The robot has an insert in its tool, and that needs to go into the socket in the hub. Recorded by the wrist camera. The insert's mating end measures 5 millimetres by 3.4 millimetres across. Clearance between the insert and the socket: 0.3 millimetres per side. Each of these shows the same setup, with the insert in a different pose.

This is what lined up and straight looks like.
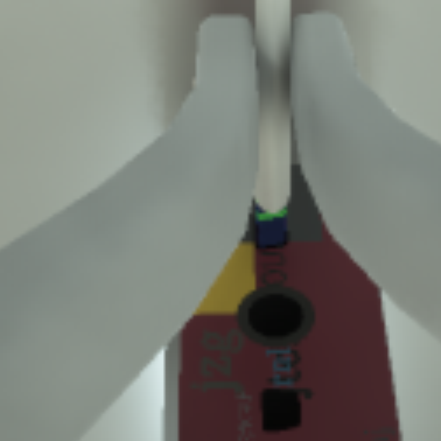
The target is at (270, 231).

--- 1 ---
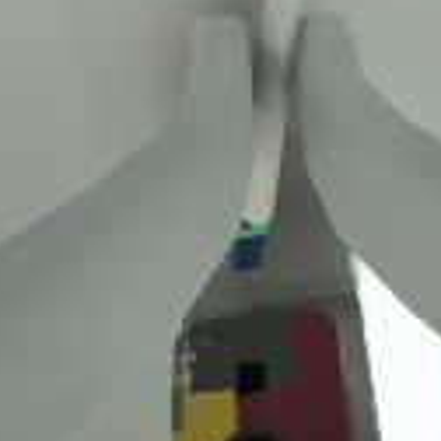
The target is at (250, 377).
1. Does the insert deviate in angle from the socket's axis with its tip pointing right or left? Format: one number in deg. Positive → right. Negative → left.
-17
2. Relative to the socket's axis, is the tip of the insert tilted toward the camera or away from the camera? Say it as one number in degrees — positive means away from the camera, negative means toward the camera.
-5
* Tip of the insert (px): (244, 257)
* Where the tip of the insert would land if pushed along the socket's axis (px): (278, 372)

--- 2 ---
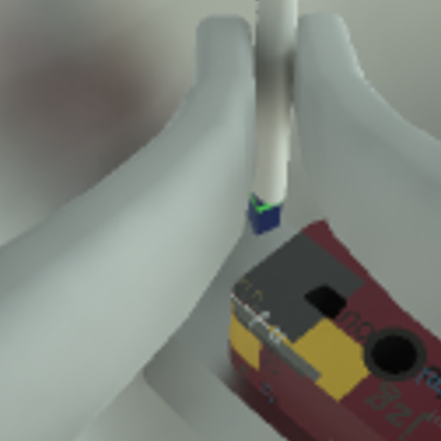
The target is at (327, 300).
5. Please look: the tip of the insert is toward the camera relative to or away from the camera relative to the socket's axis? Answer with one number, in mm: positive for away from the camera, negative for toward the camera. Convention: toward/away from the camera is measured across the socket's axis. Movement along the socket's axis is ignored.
-2
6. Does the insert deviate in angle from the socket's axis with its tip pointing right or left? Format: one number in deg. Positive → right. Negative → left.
0
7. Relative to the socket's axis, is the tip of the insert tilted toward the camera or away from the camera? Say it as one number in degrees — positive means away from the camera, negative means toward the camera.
0
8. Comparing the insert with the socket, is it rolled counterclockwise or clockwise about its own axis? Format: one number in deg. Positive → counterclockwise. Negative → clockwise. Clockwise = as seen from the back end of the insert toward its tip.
-26
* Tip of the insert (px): (262, 217)
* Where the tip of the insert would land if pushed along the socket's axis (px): (255, 303)

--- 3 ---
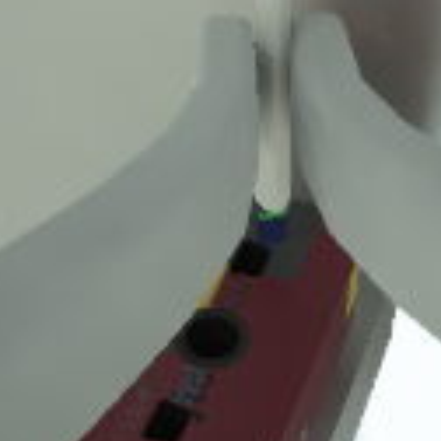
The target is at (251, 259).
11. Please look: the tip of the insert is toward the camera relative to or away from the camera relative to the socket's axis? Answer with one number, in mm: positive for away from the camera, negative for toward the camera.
2
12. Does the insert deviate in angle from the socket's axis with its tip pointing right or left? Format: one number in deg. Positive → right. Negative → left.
0
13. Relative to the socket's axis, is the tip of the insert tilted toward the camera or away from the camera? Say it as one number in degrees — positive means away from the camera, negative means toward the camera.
0
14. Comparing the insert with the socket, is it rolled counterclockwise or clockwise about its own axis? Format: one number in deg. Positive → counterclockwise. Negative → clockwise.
26
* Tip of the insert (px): (271, 230)
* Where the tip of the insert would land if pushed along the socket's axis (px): (271, 248)

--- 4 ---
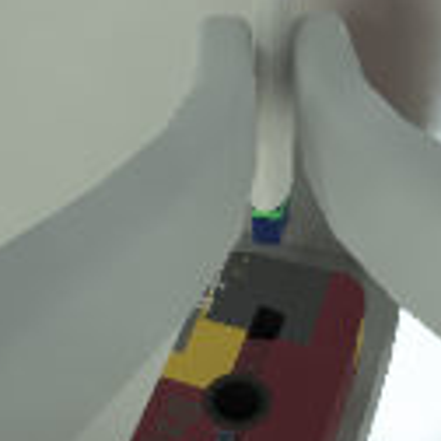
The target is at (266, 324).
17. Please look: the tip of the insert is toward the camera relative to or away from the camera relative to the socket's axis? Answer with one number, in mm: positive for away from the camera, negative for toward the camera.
2
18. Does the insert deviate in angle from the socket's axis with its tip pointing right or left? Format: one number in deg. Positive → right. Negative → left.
-1
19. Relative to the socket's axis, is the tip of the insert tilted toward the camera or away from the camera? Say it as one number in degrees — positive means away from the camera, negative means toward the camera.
-3
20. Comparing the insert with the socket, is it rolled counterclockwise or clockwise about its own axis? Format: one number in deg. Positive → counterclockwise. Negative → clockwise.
0
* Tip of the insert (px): (270, 230)
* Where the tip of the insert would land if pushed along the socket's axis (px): (272, 314)

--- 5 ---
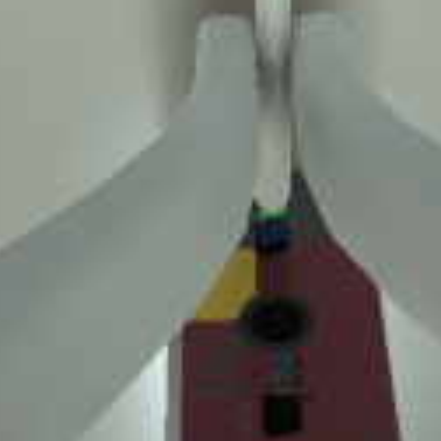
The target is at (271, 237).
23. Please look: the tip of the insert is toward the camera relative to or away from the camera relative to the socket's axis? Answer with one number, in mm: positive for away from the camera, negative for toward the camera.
0
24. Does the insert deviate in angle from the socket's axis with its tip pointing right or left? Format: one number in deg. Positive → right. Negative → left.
0
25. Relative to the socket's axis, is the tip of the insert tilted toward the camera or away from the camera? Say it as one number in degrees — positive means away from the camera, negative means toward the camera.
0
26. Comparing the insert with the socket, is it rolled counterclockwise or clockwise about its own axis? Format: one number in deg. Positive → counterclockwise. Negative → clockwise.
0
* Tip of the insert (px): (270, 229)
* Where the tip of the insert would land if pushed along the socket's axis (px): (270, 236)
